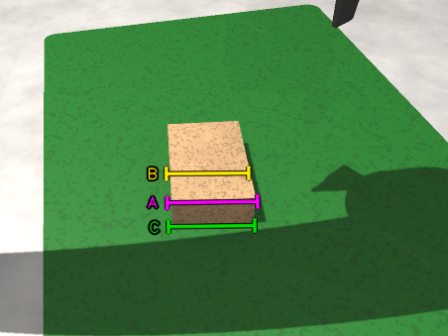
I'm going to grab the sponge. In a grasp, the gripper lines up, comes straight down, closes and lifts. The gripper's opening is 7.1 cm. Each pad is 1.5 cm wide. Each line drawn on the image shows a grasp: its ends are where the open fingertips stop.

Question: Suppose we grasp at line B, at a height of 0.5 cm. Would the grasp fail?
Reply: No.
